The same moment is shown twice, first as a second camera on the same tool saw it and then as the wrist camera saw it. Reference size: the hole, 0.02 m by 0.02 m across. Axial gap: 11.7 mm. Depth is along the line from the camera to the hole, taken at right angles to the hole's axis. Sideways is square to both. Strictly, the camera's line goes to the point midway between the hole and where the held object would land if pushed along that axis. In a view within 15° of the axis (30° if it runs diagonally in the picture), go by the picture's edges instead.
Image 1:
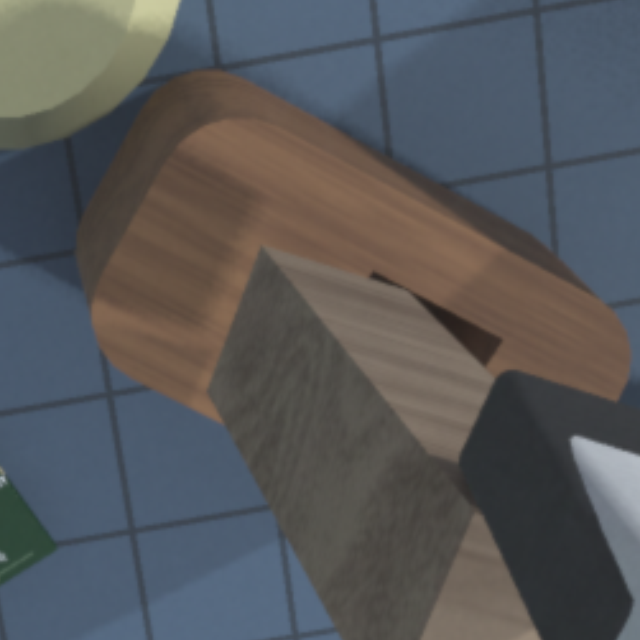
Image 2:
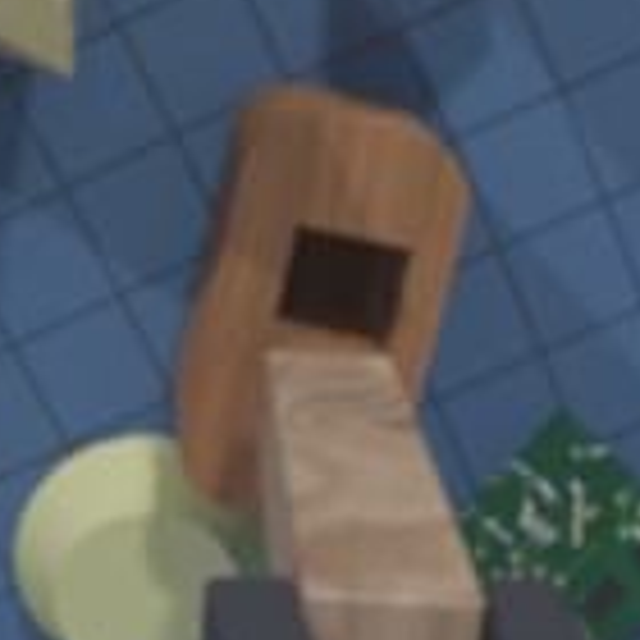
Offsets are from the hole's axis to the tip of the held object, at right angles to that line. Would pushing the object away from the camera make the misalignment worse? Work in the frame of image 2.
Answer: Yes
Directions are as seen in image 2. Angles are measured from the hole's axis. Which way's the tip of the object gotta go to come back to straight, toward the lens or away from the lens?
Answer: Toward
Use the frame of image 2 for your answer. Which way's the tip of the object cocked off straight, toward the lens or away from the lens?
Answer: Away
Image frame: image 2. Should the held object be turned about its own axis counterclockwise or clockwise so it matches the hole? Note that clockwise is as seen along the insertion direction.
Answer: clockwise
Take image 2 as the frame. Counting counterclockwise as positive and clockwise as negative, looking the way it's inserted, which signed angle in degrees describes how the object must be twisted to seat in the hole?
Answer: -10°
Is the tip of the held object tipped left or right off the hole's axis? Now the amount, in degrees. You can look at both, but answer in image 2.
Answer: right, 1°
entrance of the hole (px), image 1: [397, 370]
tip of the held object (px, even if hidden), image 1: [305, 340]
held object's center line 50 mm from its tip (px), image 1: [406, 474]
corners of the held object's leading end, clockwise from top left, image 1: [262, 248], [402, 292], [347, 429], [209, 388]
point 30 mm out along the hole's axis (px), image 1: [449, 451]
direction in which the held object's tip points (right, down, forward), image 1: [-0.07, -0.35, 0.93]
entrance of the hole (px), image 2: [341, 294]
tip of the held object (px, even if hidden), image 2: [324, 412]
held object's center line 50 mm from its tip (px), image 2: [352, 531]
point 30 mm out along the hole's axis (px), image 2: [367, 351]
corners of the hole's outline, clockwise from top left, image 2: [296, 223], [415, 249], [385, 364], [268, 339]
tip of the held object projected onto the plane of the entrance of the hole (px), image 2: [316, 387]
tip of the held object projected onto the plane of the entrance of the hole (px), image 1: [290, 312]
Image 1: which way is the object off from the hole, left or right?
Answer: left
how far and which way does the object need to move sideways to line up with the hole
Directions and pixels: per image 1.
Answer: 8 mm right
